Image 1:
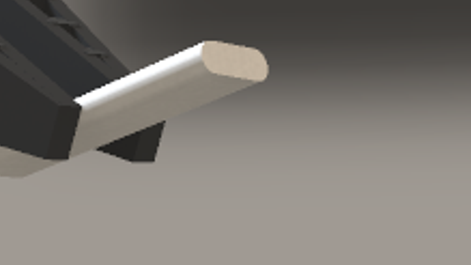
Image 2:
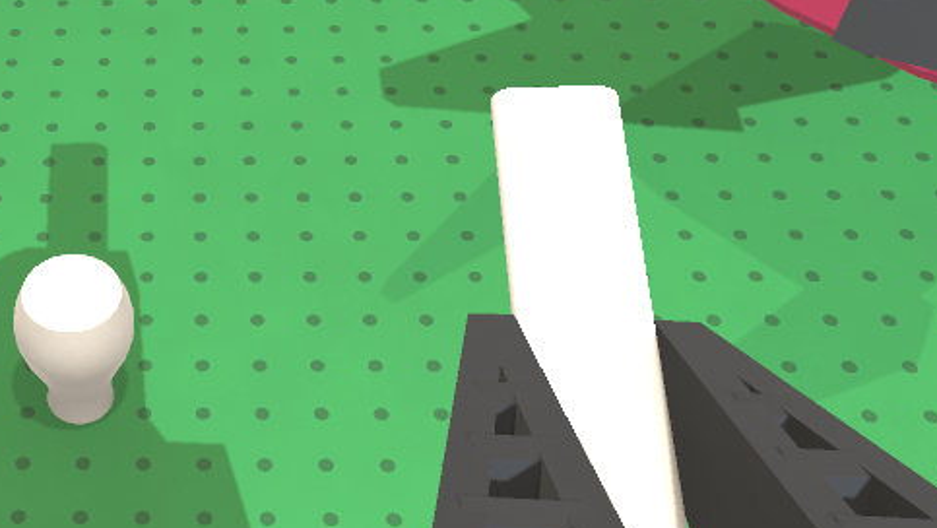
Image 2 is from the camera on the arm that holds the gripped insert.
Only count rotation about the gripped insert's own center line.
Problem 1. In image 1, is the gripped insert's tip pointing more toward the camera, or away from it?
toward
